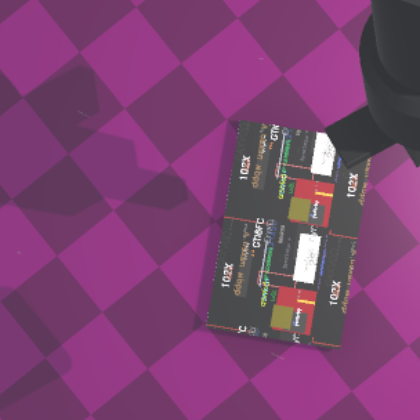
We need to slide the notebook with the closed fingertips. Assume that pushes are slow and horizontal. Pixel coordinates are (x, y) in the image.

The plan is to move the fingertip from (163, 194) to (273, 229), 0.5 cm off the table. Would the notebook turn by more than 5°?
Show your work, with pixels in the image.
In the image, it goes mostly right.
The center of mass is at (289, 234).
The push's line passes through the center of mass.
Pushing right, through the center of mass, slides it with almost no turn.
Answer: No
